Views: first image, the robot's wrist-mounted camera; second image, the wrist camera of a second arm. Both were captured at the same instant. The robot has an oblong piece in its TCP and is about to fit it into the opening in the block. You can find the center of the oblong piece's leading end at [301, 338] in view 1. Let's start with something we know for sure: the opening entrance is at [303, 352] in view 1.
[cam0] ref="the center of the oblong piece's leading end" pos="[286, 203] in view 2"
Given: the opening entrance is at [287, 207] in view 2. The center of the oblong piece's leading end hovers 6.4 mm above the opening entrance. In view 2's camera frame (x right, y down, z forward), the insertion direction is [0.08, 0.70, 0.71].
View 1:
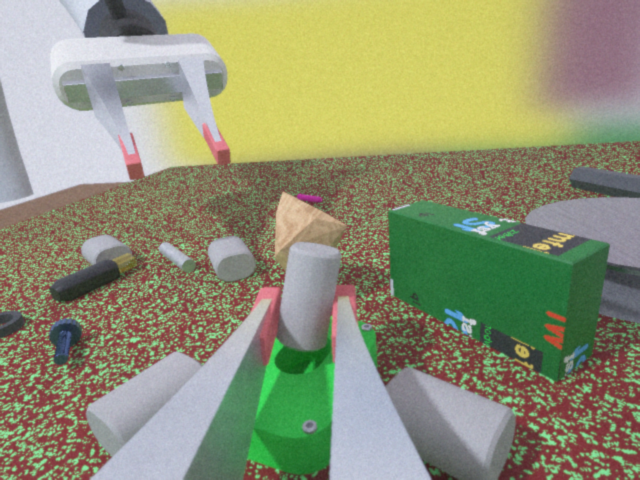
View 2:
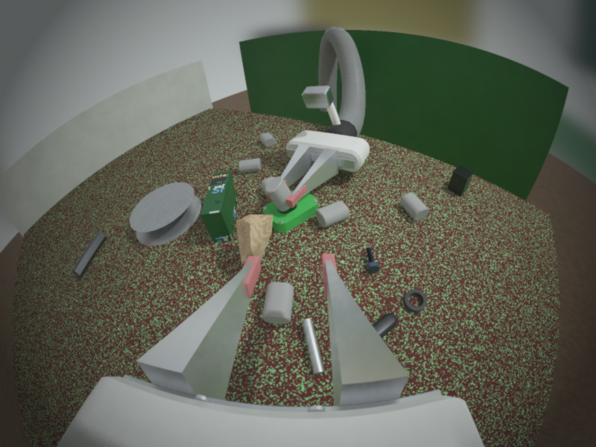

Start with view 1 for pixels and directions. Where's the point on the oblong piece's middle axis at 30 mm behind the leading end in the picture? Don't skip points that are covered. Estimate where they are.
[313, 265]
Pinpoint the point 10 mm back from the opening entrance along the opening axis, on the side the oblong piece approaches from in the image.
[300, 330]
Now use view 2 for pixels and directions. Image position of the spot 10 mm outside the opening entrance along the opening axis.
[286, 201]
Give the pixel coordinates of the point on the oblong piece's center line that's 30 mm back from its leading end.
[276, 187]
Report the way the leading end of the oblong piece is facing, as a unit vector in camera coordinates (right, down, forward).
[0.40, 0.58, 0.71]
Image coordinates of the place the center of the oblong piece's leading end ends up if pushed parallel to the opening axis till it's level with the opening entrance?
[287, 207]
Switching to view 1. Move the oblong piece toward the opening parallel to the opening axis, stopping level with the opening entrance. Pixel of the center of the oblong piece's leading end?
[303, 352]
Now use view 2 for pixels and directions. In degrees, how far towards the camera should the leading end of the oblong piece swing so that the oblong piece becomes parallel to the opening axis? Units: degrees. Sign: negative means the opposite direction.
2.9
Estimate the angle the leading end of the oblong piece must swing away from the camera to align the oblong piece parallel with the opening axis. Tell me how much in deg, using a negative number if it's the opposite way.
-2.9
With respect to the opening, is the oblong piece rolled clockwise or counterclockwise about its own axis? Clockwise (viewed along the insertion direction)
Counterclockwise
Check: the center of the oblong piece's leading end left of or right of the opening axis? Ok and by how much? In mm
Right, 0.2 mm
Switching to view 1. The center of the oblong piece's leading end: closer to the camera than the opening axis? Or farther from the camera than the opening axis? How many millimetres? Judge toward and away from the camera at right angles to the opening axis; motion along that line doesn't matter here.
Closer, 0.1 mm
